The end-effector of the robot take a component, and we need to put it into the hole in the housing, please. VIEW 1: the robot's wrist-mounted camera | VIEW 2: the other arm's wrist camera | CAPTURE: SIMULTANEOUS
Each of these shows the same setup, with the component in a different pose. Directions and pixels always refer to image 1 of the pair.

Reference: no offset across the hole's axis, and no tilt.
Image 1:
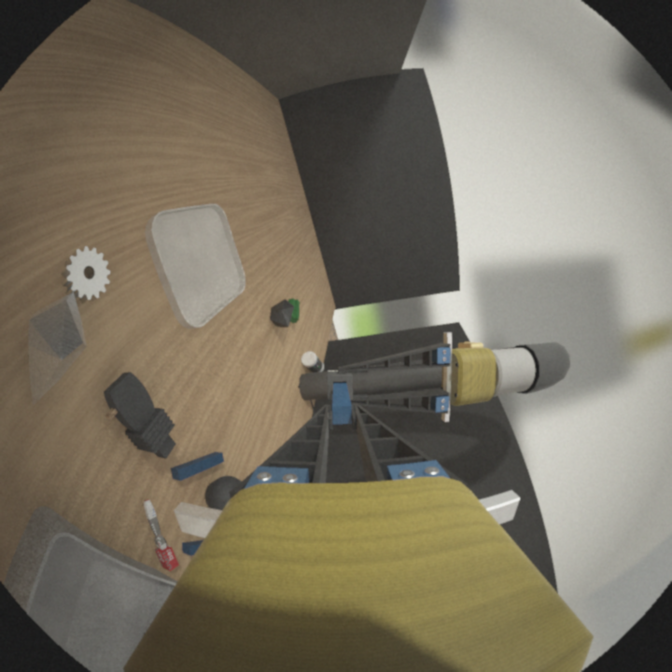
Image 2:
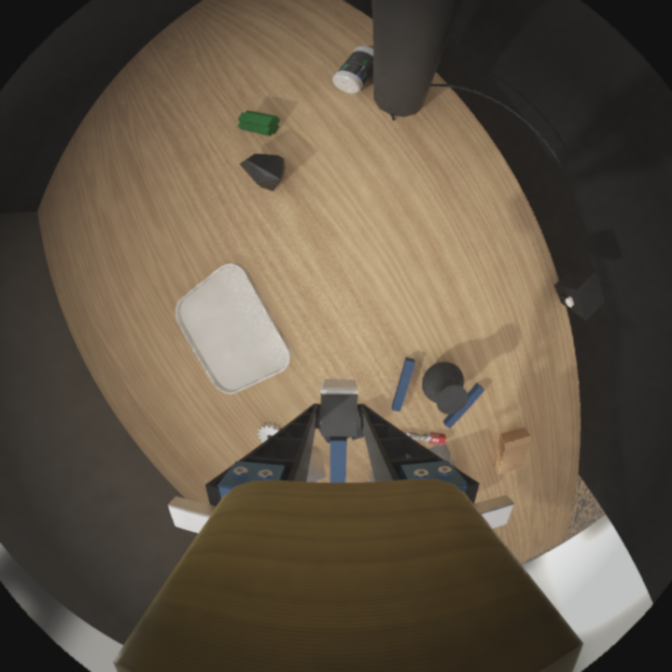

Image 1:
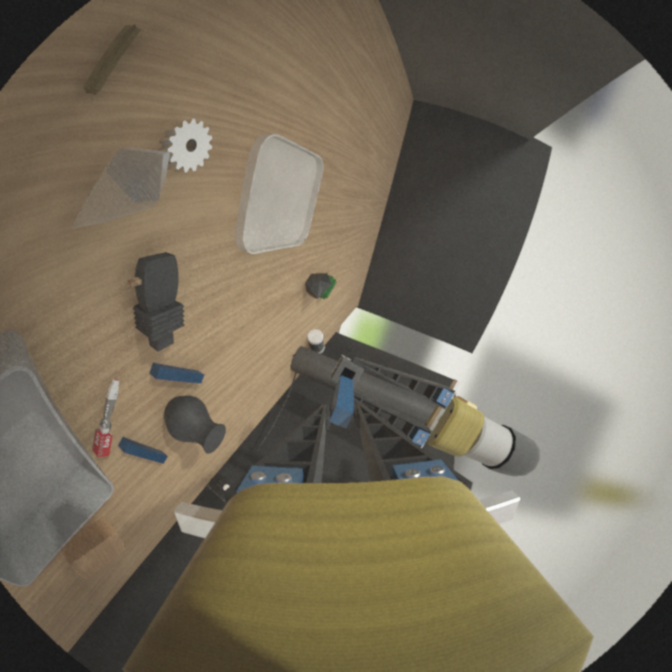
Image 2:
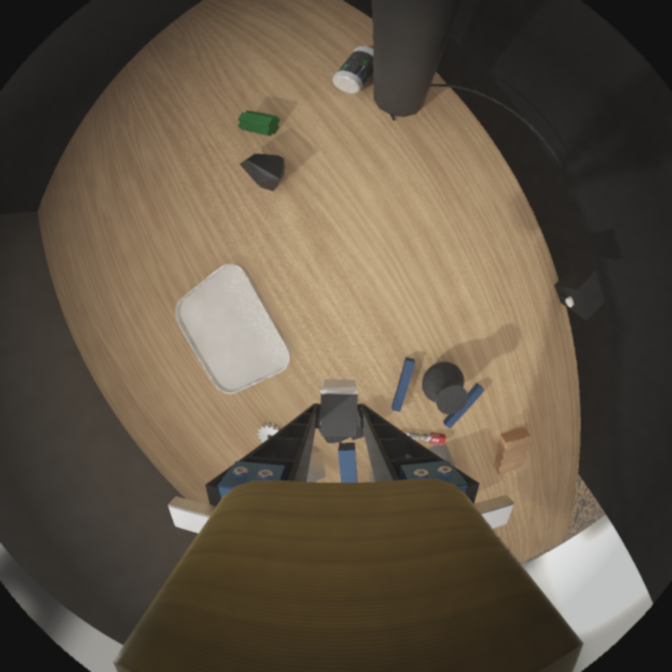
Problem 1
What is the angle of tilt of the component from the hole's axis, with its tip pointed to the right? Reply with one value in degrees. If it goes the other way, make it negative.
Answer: +3
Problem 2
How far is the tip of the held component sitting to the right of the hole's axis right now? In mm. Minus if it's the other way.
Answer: -3.4
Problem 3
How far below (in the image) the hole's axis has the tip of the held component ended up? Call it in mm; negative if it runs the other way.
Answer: +5.5
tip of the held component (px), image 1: (344, 383)
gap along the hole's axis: 15.3 mm

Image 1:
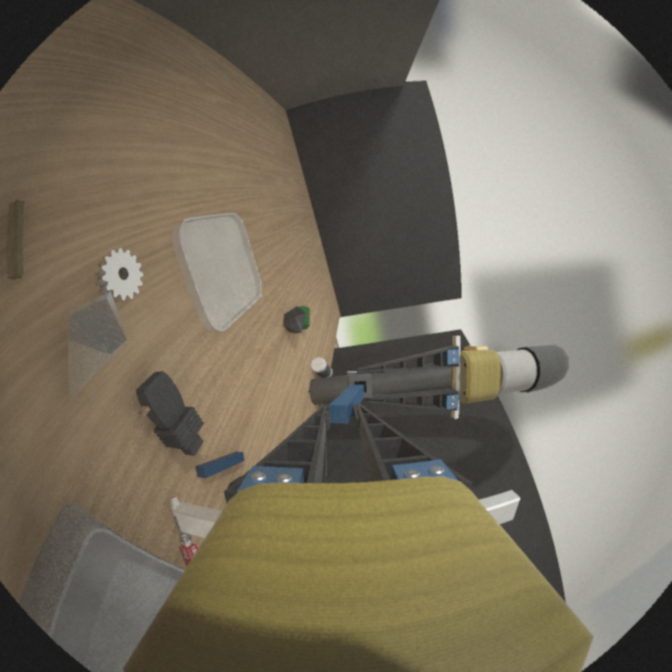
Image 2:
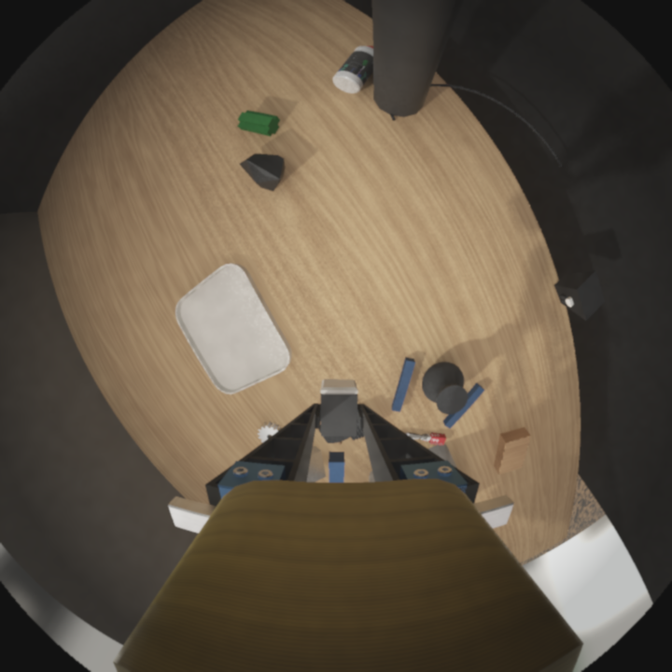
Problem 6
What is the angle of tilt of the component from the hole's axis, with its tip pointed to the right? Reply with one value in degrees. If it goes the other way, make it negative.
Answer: +13
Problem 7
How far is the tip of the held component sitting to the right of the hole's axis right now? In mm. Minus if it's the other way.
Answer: -6.1
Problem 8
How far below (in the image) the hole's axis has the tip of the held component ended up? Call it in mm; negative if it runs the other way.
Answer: -0.9
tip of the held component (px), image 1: (356, 391)
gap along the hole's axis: 28.4 mm
